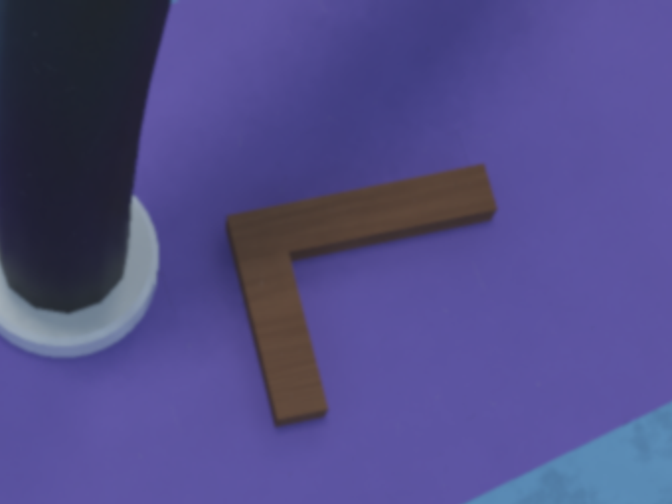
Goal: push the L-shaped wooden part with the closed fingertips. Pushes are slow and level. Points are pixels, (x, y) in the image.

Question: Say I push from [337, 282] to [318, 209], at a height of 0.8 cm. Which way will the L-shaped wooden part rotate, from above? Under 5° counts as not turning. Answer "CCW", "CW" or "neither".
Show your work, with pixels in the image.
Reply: In the image, it goes mostly up.
The center of mass is at [330, 264].
The push's line passes through the center of mass.
Pushing up, through the center of mass, slides it with almost no turn.
Answer: neither
